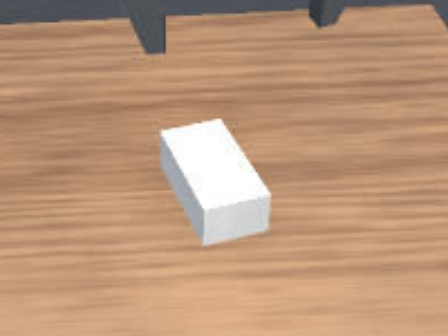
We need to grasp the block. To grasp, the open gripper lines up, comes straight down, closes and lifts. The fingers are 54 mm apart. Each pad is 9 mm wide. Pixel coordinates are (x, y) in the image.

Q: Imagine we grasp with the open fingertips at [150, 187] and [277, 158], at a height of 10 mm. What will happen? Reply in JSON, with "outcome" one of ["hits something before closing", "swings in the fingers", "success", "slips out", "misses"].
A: {"outcome": "success"}
